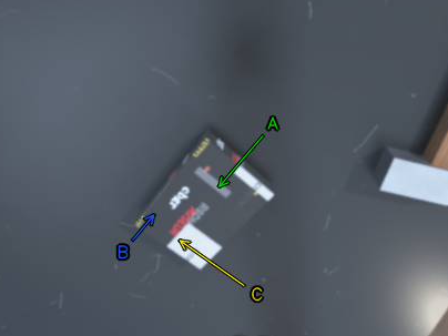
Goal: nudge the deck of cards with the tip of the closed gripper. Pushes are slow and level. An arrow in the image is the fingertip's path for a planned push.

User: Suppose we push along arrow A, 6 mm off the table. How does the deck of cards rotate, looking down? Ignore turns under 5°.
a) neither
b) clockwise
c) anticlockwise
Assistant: a
